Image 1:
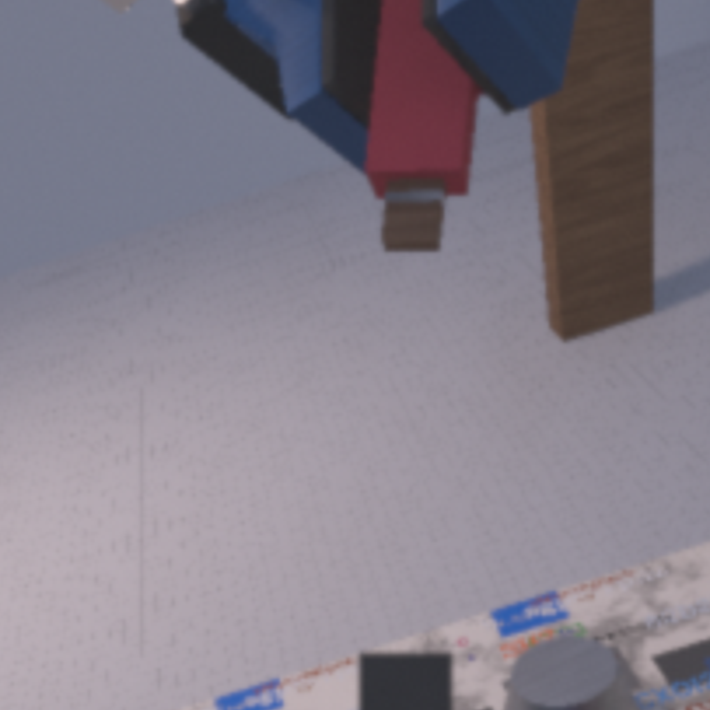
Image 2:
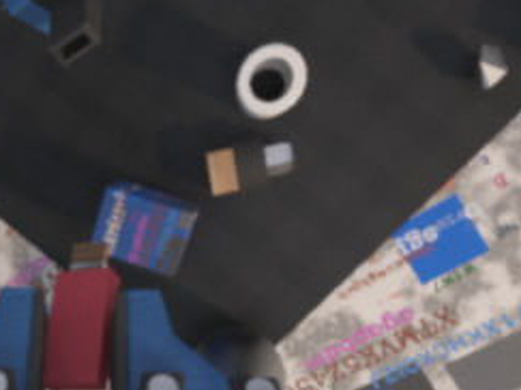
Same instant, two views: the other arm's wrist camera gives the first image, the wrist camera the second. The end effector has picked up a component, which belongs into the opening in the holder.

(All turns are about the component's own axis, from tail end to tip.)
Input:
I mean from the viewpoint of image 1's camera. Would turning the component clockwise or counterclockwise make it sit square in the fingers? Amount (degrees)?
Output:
counterclockwise, 25°
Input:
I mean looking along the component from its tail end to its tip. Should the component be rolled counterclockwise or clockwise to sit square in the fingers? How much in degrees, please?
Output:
clockwise, 25°
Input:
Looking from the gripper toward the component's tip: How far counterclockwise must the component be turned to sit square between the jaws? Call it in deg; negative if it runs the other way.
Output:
-25
